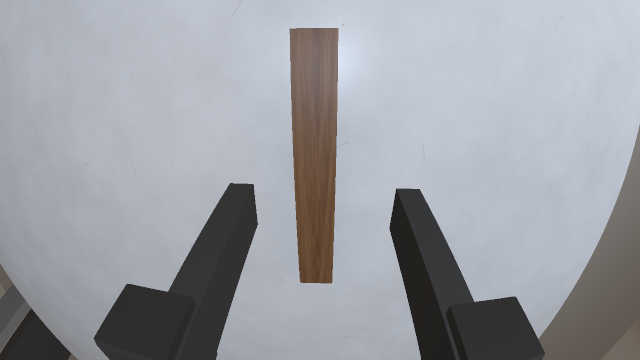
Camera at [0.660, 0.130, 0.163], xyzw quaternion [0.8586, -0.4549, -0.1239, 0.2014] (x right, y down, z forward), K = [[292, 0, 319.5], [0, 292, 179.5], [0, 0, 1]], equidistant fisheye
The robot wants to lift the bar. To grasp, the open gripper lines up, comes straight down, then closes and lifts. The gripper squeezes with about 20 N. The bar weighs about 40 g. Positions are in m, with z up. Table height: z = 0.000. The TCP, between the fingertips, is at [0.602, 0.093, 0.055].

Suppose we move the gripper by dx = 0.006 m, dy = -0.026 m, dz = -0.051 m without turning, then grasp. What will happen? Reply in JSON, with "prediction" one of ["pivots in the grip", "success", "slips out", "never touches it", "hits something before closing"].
{"prediction": "hits something before closing"}
